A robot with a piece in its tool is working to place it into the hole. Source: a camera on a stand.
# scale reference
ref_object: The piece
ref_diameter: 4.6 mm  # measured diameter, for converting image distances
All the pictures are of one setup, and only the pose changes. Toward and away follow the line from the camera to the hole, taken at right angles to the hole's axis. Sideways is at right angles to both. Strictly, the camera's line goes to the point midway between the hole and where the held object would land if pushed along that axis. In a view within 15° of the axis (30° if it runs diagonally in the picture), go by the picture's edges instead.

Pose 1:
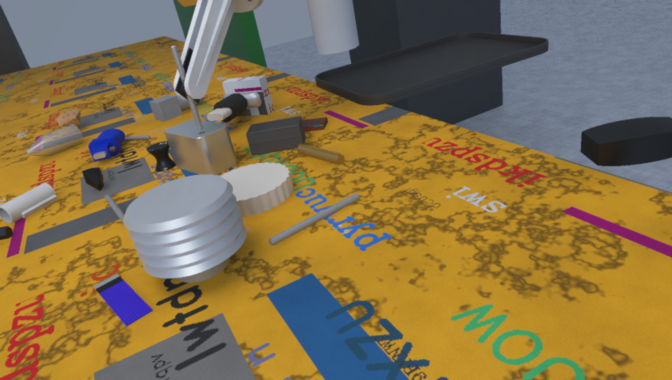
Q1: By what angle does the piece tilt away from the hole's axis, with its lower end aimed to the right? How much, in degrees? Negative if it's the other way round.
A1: 0.0
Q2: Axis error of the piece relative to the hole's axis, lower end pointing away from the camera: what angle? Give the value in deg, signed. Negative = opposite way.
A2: 0.0

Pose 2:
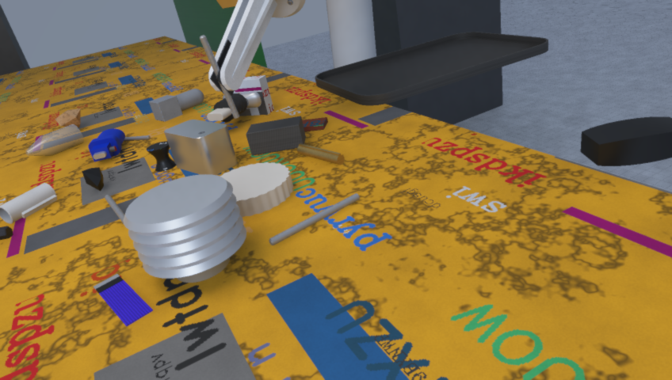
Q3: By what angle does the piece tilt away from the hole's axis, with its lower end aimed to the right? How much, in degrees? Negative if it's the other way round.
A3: 7.0
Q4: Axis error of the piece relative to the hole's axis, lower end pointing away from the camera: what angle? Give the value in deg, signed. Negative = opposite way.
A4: 7.8

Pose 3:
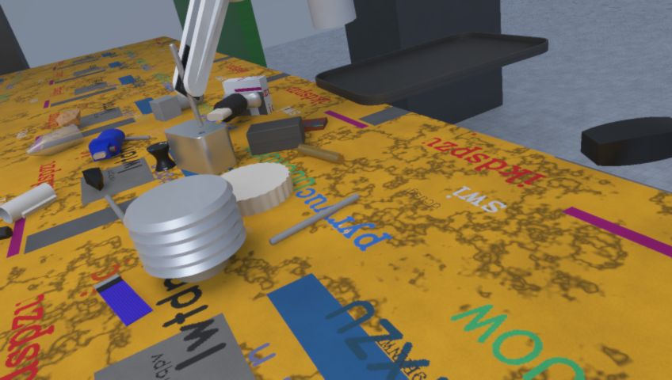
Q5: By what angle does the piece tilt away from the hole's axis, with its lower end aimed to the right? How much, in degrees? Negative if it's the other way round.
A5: 1.5
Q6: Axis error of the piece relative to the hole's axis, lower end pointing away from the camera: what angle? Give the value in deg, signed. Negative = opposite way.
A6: 2.8

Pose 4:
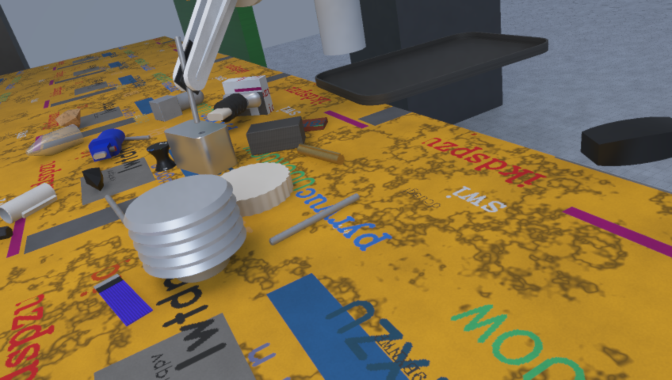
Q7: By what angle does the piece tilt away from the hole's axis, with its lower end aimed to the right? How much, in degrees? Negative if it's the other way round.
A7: -5.0
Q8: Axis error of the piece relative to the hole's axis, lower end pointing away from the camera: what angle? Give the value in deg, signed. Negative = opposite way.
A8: -7.7

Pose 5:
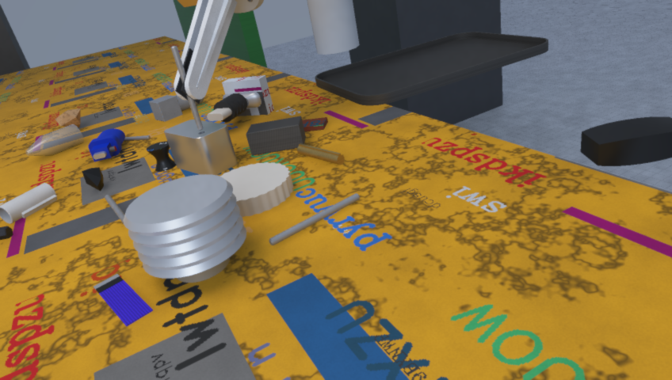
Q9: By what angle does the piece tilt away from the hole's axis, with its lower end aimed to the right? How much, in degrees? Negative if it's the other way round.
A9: 0.0
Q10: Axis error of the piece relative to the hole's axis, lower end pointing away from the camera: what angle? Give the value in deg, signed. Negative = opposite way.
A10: 0.0

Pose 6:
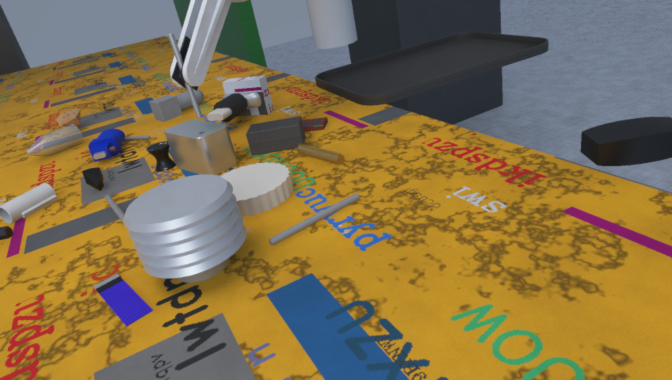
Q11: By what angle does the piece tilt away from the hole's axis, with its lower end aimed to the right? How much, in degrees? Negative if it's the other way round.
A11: 1.4
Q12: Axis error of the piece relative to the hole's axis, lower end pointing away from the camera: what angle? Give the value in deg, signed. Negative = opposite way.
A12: -8.7

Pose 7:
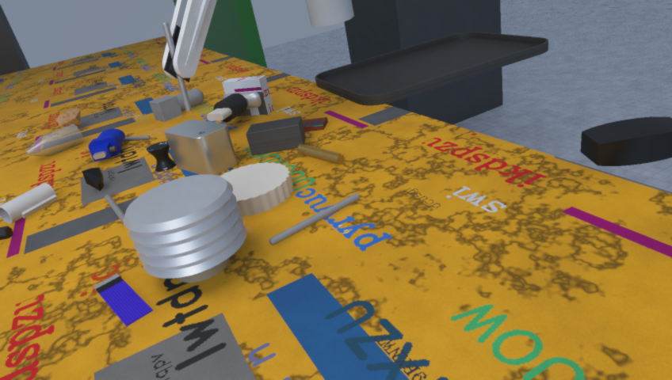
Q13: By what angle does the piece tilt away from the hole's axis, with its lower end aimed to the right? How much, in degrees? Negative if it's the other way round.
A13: -3.0
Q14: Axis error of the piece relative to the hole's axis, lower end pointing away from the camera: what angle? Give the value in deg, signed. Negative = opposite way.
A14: -3.3

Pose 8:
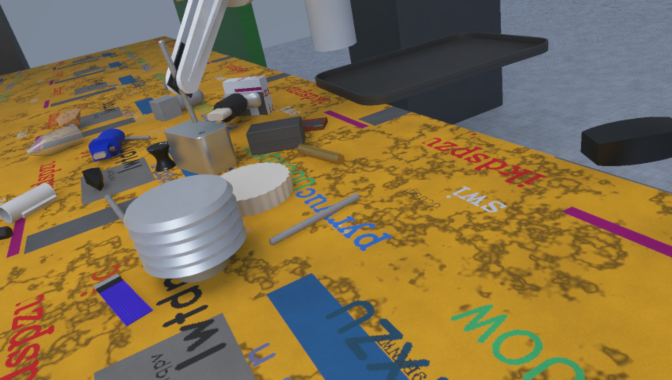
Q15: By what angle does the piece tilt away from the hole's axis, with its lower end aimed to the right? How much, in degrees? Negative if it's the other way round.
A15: 4.8
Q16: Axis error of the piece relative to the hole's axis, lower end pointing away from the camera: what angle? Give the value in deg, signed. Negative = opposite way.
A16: 3.4
